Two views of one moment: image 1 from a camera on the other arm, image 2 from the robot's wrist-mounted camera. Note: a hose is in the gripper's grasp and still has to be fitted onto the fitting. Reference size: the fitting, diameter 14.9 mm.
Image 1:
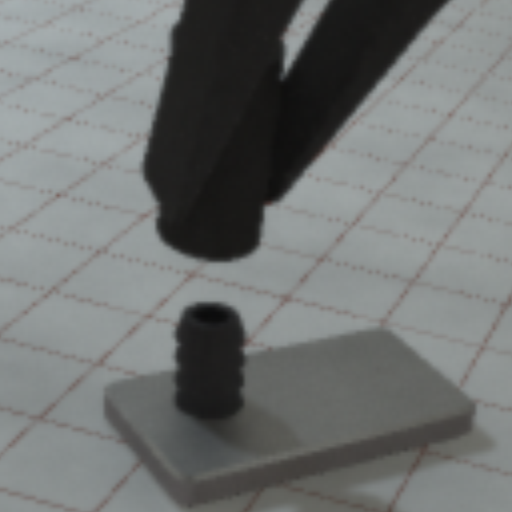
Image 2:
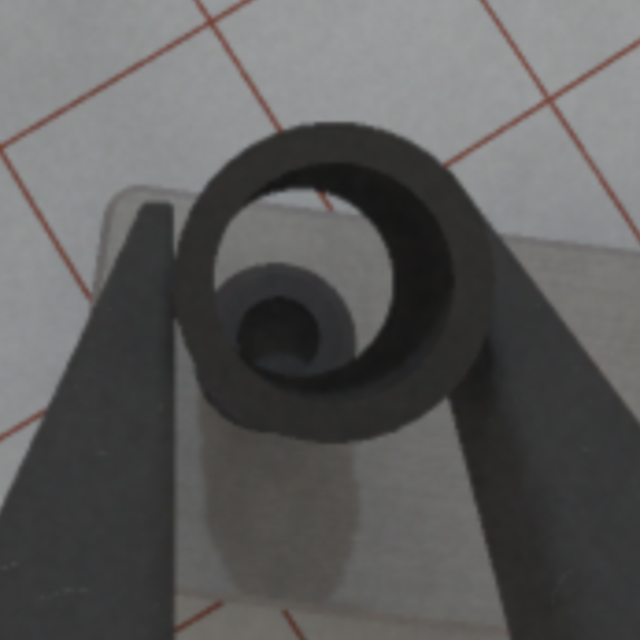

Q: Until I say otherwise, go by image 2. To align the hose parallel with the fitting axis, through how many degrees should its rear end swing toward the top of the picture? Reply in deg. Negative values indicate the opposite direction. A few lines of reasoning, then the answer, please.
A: Leading end at (299, 282)
30 mm back along its center line: (324, 282)
If it were straight, that would be at (326, 226)
The difference has a component of 55.8 px toward the bottom of the picture
At about 14.54 px/mm, that's 55.8 / 14.54 = 3.8 mm
Its rear end leans asin(3.8 / 30) = 7° that way, so its leading end points toward the top of the picture
Final answer: 7
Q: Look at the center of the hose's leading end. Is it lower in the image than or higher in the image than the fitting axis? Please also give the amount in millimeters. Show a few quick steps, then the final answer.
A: Leading end at (299, 282), fitting at (278, 337)
Gap along the axis ≈ 16.3 mm
Pushed straight on, it lands at (288, 306)
Its miss has a component of 31.4 px toward the top of the picture
Scale that way ≈ 11.02 px/mm
Offset = 31.4 / 11.02 = 2.8 mm
Final answer: 2.8 mm higher
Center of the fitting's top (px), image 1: (211, 315)
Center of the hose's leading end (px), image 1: (208, 234)
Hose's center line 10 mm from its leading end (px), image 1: (213, 188)
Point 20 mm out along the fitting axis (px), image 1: (213, 222)
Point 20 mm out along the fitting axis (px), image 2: (291, 312)
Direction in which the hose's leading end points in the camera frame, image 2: [0.01, 0.15, 0.99]
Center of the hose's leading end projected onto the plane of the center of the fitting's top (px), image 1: (206, 308)
